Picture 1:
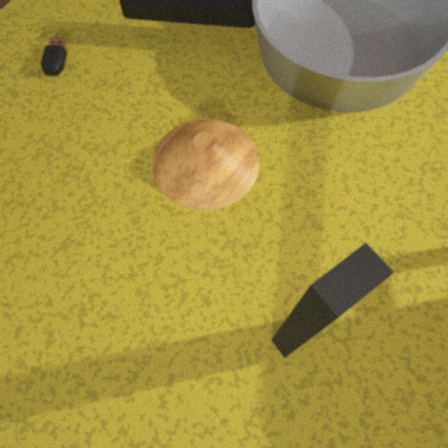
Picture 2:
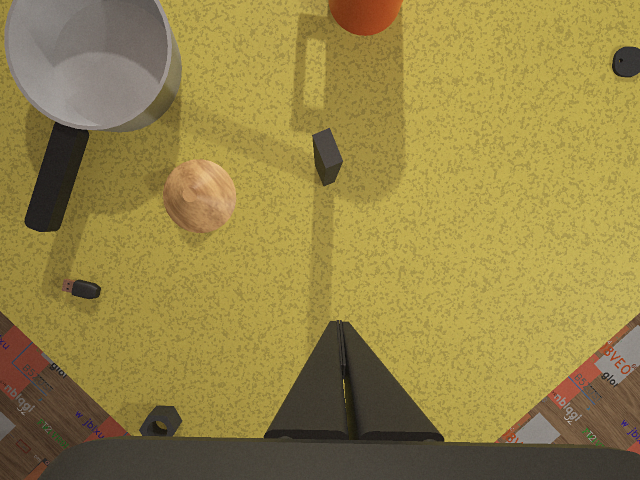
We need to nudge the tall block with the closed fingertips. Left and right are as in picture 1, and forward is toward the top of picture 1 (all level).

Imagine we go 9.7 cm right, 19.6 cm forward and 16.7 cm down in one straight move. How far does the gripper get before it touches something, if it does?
About 26.8 cm
